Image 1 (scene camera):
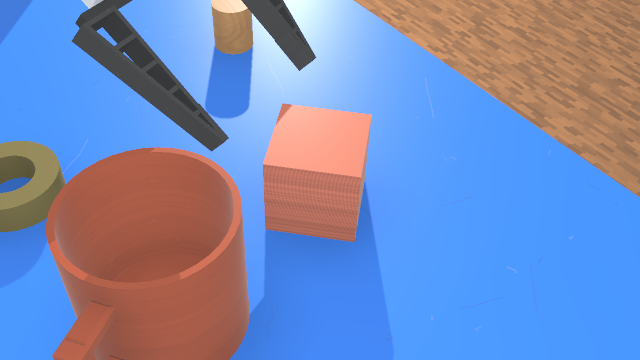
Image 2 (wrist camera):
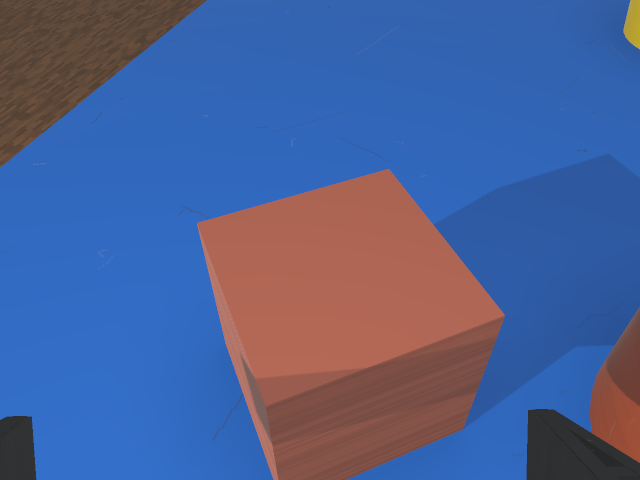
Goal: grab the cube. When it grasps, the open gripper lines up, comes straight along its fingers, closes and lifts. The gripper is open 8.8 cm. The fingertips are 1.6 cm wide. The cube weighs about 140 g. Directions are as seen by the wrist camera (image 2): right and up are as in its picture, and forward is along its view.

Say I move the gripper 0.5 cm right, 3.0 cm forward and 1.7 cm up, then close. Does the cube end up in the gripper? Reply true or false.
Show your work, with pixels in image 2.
Open fingertips: [123, 335] and [501, 330]
Their height above the table: 4.3 cm
Way in: clear.
The fingers overlap it by 2.5 cm from their tips.
Width at the pads: 5.8 cm
Once gripped, the pads press on it about 5° from head-on.
Weight: about 140 g
Center of mass: [337, 332]
The pads can hold that.
Answer: true

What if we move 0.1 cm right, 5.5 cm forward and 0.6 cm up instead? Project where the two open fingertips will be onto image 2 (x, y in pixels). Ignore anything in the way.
[138, 358] and [455, 354]
